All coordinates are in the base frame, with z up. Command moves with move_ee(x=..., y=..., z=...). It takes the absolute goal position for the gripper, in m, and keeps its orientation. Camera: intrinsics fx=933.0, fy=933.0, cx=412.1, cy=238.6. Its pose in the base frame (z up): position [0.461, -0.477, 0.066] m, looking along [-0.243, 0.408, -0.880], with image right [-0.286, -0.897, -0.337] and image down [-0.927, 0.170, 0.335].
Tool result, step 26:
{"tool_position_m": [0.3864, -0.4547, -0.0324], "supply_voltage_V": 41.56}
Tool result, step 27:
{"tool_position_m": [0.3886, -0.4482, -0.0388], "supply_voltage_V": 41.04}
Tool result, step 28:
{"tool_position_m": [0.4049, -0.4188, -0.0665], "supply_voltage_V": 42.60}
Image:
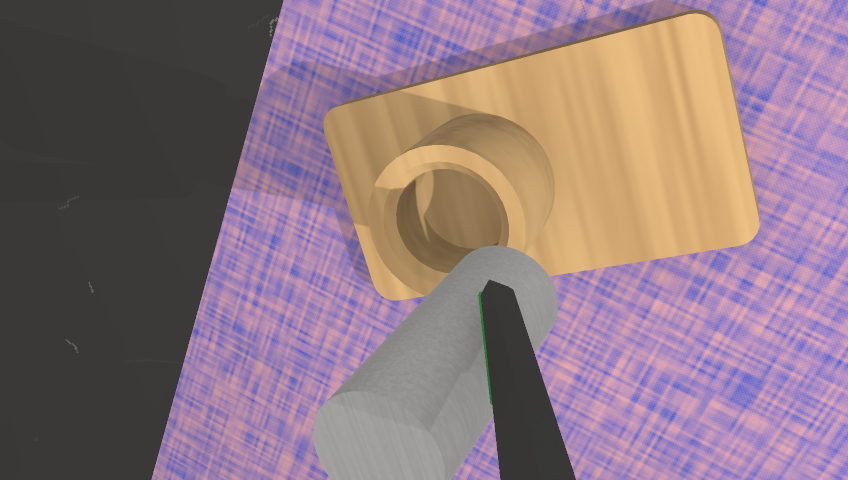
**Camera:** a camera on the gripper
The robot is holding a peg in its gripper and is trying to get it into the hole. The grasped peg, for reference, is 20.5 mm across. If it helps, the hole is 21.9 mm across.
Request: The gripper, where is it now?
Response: [0.4049, -0.4188, -0.0665]
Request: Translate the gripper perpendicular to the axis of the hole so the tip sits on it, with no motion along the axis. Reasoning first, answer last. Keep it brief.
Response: Now at [0.4049, -0.4188, -0.0665]
Move by [0.0118, 0.0126, 0.0000]
x: 0.4049 + 0.0118 = 0.4167
y: -0.4188 + 0.0126 = -0.4062
z: -0.0665 + 0.0000 = -0.0665
Answer: move_ee(x=0.4167, y=-0.4062, z=-0.0665)
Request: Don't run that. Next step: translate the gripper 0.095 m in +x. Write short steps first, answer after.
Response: Now at [0.4049, -0.4188, -0.0665]
Move by [0.0950, 0.0000, 0.0000]
x: 0.4049 + 0.0950 = 0.4999
y: -0.4188 + 0.0000 = -0.4188
z: -0.0665 + 0.0000 = -0.0665
Answer: move_ee(x=0.4999, y=-0.4188, z=-0.0665)
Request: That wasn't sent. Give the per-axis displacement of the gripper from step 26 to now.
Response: [0.0185, 0.0359, -0.0341]
